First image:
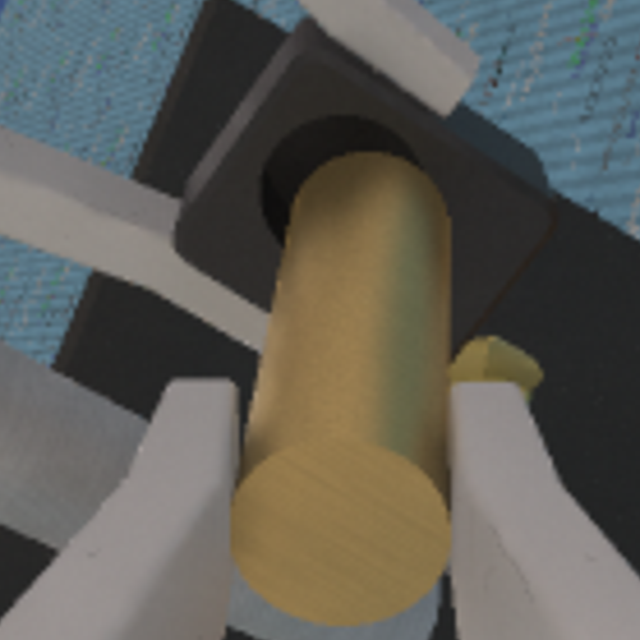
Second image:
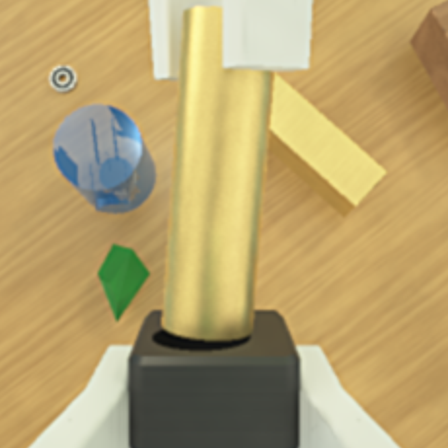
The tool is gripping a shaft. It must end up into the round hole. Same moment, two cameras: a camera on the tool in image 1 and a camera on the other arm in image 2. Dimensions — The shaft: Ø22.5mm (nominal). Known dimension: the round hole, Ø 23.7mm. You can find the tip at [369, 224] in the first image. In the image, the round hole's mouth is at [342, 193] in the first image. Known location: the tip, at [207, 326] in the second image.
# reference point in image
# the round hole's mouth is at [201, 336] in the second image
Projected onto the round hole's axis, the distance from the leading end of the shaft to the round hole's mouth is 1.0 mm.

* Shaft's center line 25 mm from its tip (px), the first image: [361, 306]
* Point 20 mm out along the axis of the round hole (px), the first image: [341, 247]
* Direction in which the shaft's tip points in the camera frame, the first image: [0.04, -0.38, 0.92]
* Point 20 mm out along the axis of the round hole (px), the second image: [201, 253]
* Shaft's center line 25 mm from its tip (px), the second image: [214, 226]
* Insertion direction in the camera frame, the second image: [0.00, 0.99, 0.13]
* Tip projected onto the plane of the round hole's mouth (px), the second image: [207, 330]
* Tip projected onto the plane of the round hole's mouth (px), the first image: [369, 222]
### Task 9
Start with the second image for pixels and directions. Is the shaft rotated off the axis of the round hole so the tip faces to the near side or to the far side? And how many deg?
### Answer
Far side, 1°
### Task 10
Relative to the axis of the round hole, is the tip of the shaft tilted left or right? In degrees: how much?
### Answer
Left, 4°
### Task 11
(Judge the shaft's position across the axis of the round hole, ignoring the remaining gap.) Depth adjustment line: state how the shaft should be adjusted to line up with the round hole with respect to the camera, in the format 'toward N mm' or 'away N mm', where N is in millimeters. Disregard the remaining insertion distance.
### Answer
toward 6 mm
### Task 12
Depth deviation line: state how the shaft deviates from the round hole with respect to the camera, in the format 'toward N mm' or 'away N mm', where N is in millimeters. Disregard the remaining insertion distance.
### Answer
away 6 mm
